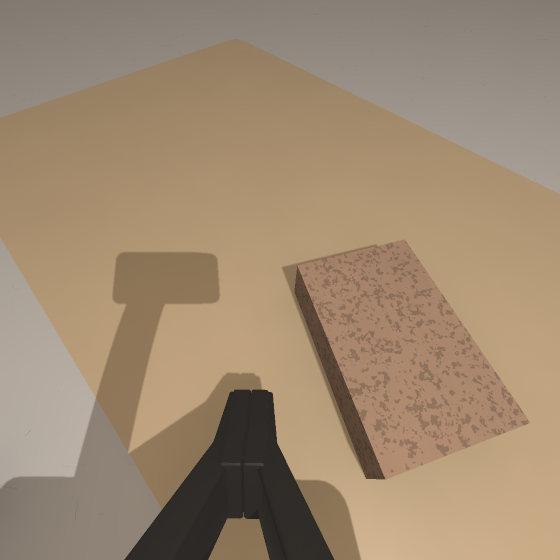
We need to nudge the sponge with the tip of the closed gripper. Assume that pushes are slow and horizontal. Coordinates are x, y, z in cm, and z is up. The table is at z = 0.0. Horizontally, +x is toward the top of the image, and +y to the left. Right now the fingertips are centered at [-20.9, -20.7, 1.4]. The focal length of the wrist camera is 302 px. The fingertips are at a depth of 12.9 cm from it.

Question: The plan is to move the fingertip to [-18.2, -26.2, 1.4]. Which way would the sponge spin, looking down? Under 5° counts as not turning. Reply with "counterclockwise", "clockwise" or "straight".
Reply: straight

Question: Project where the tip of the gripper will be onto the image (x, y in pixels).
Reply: [369, 352]
